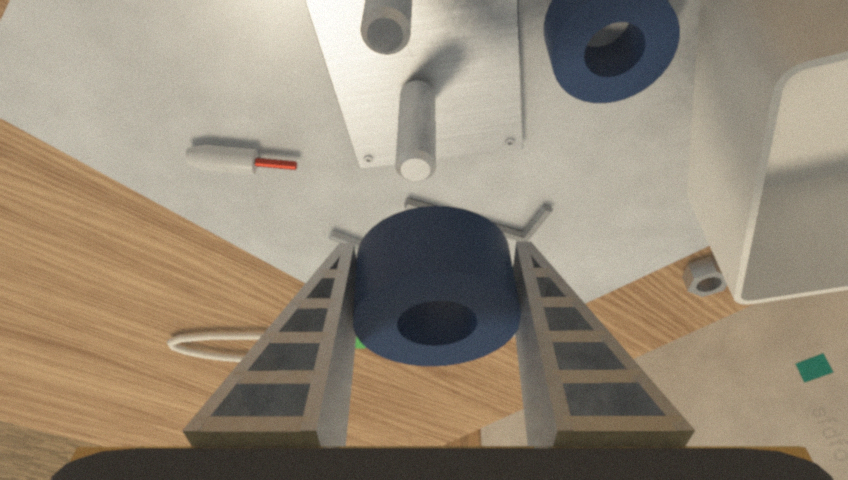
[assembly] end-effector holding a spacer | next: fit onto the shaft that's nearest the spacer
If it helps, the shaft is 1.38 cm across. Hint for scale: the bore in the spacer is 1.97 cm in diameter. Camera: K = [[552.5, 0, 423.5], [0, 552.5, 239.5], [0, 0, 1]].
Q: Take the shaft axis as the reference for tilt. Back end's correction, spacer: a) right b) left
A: b
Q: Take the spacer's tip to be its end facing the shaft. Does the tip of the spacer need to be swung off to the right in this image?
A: Yes.
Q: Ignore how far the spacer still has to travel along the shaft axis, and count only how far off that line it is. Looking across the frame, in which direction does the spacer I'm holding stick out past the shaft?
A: To the right.
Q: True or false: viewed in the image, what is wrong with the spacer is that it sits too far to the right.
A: True
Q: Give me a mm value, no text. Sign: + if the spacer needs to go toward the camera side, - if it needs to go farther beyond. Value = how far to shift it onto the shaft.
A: -6.6
